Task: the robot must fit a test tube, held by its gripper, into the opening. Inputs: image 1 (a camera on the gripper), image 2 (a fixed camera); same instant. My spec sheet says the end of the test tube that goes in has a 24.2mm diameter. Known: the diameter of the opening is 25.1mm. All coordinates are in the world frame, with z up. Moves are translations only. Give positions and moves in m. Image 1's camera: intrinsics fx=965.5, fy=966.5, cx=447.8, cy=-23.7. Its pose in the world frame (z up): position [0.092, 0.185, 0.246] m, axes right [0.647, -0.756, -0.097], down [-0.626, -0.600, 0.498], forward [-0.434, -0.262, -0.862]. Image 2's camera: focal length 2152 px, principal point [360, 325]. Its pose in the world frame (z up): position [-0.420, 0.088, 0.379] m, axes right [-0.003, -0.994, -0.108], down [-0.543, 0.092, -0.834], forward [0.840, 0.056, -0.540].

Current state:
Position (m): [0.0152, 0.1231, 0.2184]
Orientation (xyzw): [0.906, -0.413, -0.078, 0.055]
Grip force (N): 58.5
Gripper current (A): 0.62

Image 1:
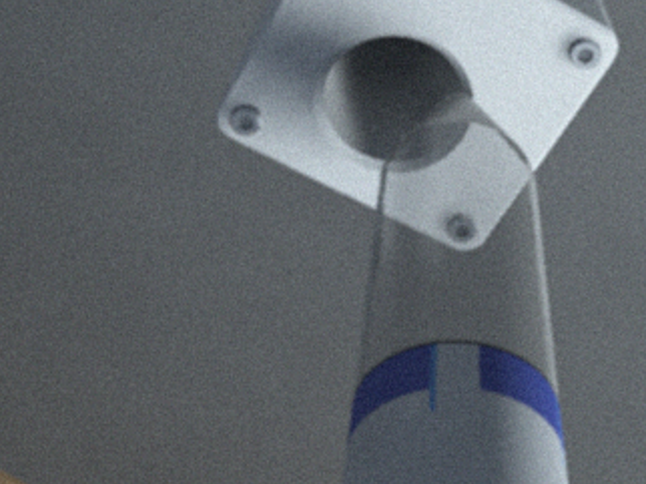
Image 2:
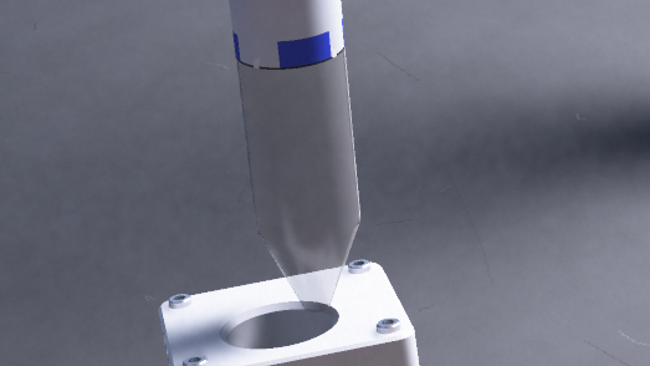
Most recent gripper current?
0.62 A
